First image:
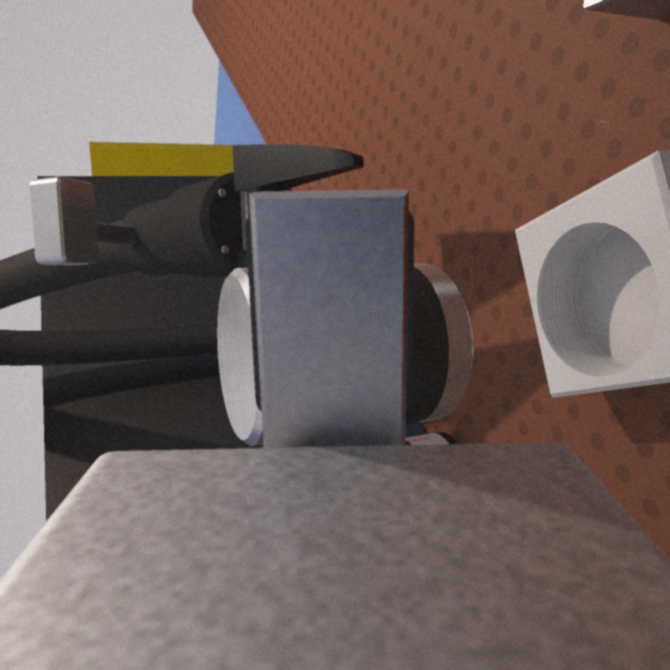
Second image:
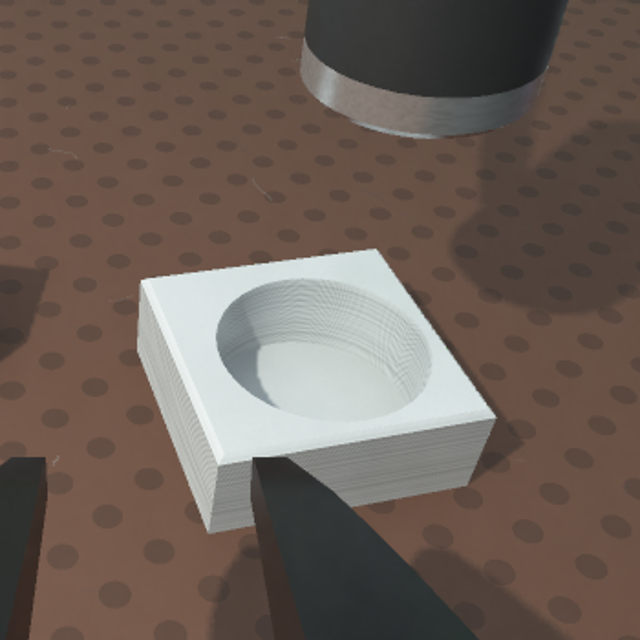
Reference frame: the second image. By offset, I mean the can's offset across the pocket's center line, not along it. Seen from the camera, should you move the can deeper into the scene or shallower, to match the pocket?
Shallower
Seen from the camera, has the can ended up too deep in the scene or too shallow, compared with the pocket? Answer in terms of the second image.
Too deep
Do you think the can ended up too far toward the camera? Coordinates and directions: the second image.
No
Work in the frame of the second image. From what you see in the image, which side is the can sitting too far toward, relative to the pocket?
The right
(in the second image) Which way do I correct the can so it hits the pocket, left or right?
left
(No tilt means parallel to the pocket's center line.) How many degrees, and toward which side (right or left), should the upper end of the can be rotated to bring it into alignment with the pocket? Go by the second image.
2° to the right
